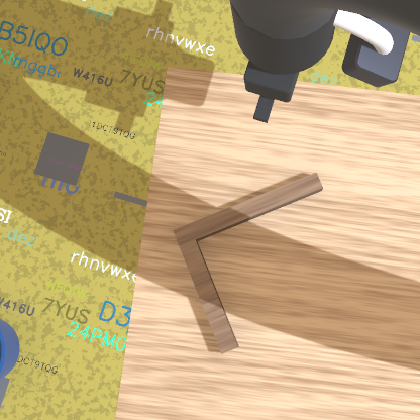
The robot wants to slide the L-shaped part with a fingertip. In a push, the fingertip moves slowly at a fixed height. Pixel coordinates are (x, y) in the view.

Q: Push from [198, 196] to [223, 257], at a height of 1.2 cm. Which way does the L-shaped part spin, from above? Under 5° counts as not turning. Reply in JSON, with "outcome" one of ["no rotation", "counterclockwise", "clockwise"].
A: {"outcome": "counterclockwise"}
